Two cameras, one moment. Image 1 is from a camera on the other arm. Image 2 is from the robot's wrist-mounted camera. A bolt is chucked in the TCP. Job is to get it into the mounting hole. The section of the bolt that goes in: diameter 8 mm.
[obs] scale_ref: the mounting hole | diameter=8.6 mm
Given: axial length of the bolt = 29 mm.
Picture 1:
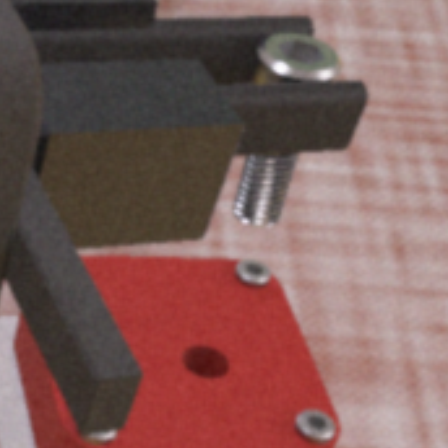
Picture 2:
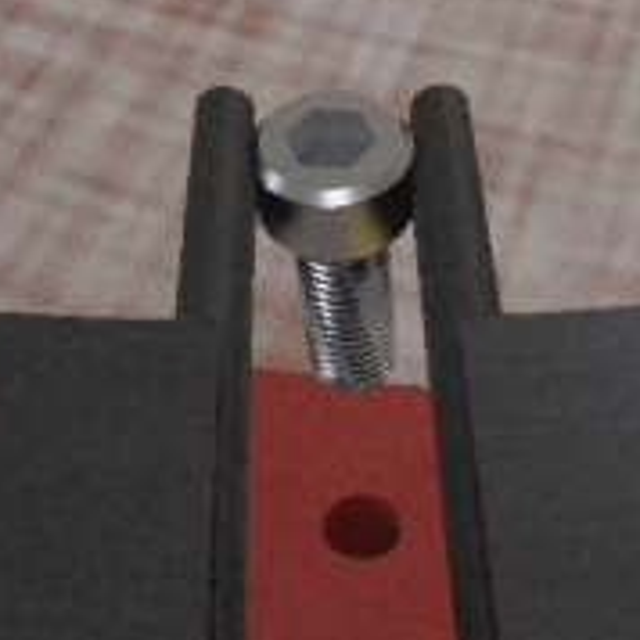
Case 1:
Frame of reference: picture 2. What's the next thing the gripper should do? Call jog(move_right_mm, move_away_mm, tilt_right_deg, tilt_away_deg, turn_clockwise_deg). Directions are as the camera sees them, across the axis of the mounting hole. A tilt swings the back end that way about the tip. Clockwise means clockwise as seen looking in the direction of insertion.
jog(-0.1, 0.0, 2, 1, 0)
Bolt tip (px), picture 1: x=255, y=214
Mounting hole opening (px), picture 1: x=205, y=361
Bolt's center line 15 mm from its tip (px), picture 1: x=278, y=133
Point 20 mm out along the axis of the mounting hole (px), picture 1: x=235, y=273
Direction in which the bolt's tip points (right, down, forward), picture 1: [-0.13, 0.72, 0.68]
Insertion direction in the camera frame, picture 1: [-0.16, 0.70, 0.69]
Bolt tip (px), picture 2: x=353, y=358
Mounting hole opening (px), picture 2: x=362, y=526
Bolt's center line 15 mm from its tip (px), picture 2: x=342, y=255
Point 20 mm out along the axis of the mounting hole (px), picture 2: x=356, y=430
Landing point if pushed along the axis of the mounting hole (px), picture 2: x=363, y=526
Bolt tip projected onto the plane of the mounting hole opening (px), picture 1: x=205, y=362

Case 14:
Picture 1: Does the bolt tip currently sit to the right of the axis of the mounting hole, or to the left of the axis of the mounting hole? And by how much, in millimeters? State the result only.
0.0 mm
